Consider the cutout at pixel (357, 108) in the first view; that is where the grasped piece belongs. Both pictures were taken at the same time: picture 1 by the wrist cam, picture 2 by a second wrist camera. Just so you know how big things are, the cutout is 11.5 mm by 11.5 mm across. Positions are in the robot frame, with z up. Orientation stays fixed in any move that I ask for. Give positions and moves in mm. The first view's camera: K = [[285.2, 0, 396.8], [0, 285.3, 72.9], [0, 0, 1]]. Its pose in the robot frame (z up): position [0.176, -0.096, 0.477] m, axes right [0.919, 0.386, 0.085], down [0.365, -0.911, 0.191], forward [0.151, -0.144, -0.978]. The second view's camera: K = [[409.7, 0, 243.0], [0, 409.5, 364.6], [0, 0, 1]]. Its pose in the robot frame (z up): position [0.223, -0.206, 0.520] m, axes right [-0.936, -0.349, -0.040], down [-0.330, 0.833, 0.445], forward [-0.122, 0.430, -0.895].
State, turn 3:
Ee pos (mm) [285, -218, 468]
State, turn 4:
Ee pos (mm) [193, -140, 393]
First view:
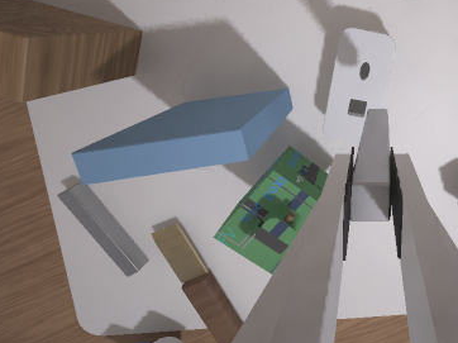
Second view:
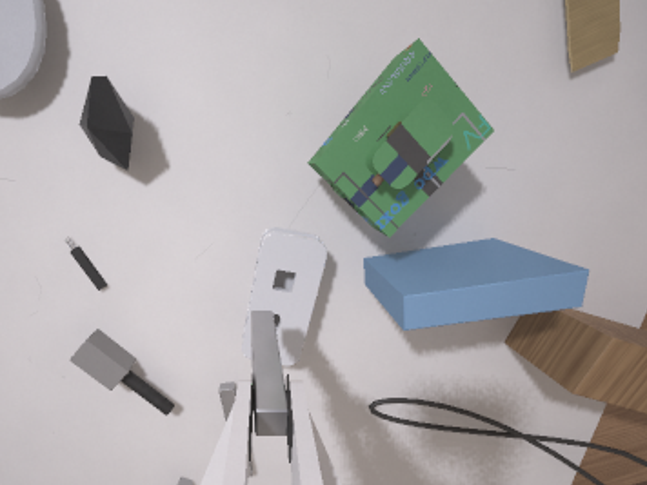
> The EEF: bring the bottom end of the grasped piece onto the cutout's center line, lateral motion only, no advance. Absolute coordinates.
[184, -152, 393]
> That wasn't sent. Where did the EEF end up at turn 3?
[285, -218, 468]
